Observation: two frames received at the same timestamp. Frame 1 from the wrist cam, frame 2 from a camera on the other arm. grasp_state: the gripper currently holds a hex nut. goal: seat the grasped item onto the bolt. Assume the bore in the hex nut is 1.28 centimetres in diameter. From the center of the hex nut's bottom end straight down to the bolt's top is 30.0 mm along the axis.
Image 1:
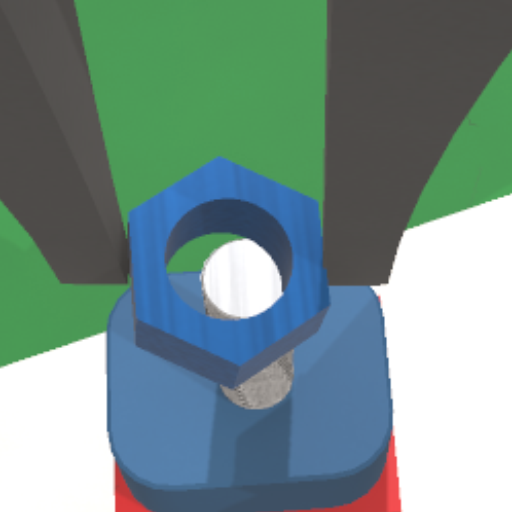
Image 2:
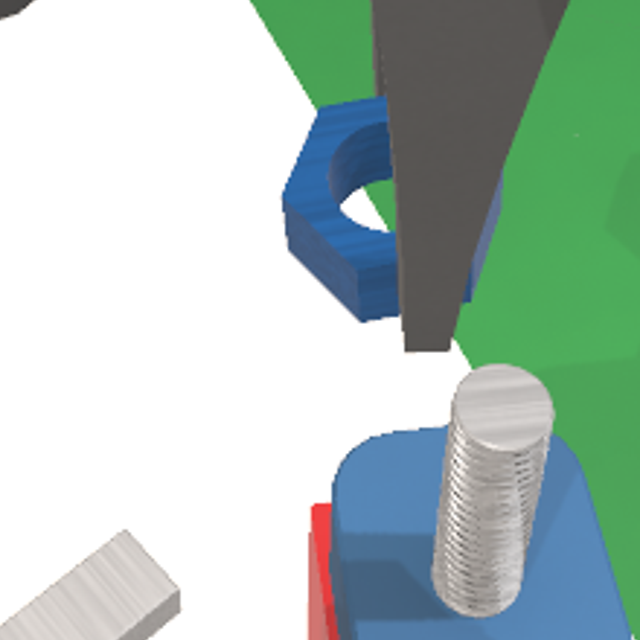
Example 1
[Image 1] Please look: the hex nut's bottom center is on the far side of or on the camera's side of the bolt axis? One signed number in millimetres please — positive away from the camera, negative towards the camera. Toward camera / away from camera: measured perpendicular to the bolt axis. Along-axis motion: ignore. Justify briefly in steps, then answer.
Image 1: bottom at [222, 289], bolt at [245, 278]
Image 2: bottom at [395, 231], bolt at [503, 404]
Let g be the gap along the axis, d the offset away from image 1's camera, and s the offset to the right in image 1
s ≈ -2.9 mm
In image 1 it looks -0.9 mm out along the axis: 0.38 g + 0.92 d + 0.02 s = -0.9
In image 2 it looks 14.6 mm out along the axis: 0.56 g + 0.34 d - 0.75 s = 14.6
Solving: g = 30.4 mm, d = -13.5 mm
Answer: -13.5
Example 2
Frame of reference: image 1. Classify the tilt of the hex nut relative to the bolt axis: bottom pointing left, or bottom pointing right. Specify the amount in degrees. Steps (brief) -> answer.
Bottom at [222, 289]
10 mm back along its center line: [229, 259]
If it were straight, that would be at [216, 252]
The difference has a component of 11.3 px right
At about 10.04 px/mm, that's 11.3 / 10.04 = 1.1 mm
Its upper end leans asin(1.1 / 10) = 6° that way, so its bottom points left
Answer: left, 6°
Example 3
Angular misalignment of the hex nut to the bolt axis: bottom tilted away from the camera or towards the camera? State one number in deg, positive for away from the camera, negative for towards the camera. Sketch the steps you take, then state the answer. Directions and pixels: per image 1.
If it were straight, the hex nut would be seen about 22° from end-on
It's seen about 18° from end-on
Its upper end leans 22 - 18 = 4° towards the camera, so its bottom points away from the camera
Answer: 4
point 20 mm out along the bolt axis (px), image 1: [239, 212]
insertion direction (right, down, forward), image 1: [-0.02, 0.40, 0.92]
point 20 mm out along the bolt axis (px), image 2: [520, 295]
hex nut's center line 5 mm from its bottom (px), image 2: [394, 204]
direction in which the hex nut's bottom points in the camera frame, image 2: [0.04, 0.67, 0.74]
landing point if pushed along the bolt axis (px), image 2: [382, 402]
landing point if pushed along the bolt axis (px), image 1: [235, 379]
